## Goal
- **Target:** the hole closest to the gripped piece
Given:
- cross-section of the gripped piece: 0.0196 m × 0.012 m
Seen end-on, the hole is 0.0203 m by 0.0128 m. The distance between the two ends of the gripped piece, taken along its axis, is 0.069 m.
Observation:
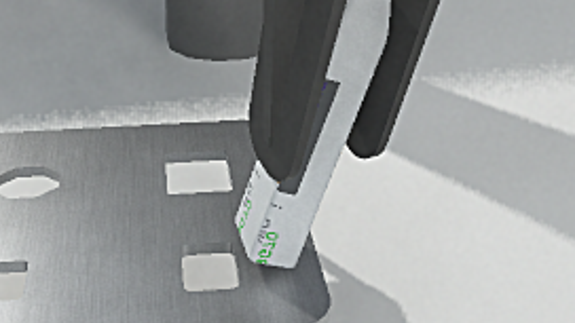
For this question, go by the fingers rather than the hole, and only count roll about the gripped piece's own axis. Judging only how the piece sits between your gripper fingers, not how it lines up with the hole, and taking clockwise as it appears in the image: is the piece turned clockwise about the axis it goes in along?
Yes
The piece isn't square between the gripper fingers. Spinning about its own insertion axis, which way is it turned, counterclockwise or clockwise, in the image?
clockwise
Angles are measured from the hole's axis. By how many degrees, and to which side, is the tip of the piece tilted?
19° to the left
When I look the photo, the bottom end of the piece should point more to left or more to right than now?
right
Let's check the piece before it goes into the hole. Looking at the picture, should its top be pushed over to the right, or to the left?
Left
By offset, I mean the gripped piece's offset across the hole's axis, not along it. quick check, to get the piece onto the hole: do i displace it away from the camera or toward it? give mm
toward the camera, 5.3 mm
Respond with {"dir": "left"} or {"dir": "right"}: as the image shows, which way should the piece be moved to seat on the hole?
{"dir": "left"}
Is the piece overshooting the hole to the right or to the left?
right
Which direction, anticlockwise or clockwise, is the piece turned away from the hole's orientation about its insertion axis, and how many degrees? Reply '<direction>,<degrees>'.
anticlockwise,6
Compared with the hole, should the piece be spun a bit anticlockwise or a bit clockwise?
clockwise
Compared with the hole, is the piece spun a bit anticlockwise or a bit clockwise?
anticlockwise
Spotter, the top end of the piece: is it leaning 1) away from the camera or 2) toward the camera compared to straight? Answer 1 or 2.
1
